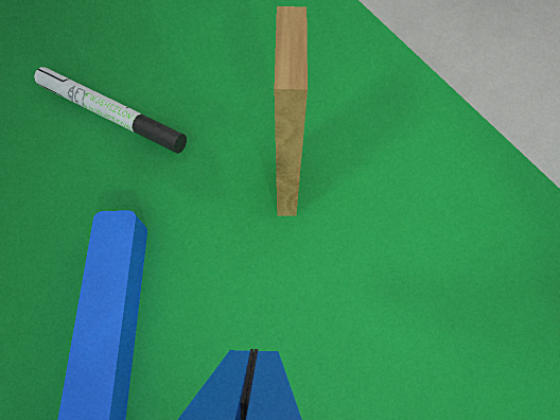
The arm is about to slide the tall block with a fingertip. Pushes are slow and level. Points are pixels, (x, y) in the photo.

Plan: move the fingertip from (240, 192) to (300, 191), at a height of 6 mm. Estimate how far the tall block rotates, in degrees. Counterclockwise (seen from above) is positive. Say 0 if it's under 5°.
56
